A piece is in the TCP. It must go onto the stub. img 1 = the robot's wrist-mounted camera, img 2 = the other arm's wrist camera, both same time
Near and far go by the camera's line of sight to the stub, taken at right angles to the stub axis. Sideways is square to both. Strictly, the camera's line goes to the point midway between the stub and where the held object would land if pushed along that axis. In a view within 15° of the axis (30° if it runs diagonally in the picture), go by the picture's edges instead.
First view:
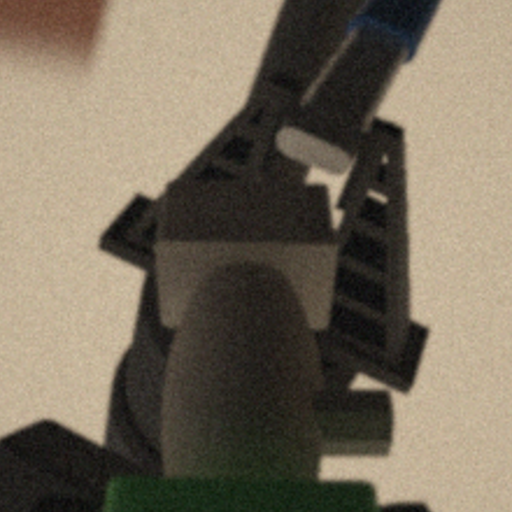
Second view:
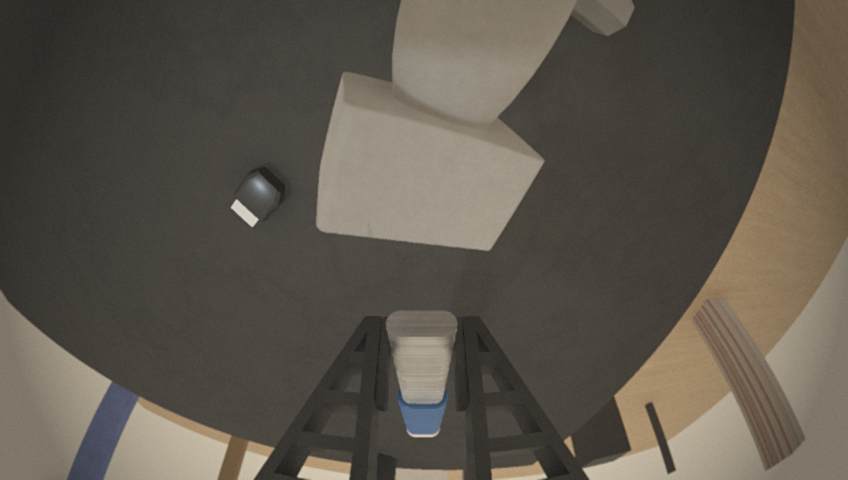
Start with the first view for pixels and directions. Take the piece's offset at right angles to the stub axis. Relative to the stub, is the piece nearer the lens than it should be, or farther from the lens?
Nearer

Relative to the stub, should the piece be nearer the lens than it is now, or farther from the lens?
Farther

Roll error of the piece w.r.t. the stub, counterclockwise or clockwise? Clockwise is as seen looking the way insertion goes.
Counterclockwise

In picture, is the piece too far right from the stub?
No

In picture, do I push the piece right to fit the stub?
Yes

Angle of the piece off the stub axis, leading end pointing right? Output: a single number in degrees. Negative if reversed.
-19

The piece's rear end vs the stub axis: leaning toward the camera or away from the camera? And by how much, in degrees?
Toward, 11 degrees

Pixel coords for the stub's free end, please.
(313, 152)

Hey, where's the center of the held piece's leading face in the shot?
(246, 222)

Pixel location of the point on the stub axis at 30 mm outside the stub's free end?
(259, 238)

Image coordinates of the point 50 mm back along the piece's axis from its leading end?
(242, 473)

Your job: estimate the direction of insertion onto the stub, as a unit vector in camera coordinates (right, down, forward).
[0.37, -0.66, 0.66]

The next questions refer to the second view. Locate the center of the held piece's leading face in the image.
(402, 206)

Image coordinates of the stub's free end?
(421, 323)

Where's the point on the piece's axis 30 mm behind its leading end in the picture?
(480, 18)

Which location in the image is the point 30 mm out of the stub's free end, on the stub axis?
(420, 227)

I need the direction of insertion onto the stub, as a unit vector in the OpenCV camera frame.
[0.00, 0.70, 0.72]

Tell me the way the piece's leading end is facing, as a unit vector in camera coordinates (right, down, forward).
[-0.35, 0.73, 0.58]

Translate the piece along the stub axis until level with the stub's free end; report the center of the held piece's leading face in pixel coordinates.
(409, 310)

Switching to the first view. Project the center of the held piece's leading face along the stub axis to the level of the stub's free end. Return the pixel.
(304, 133)

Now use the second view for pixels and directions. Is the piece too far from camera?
Yes

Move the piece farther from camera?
No
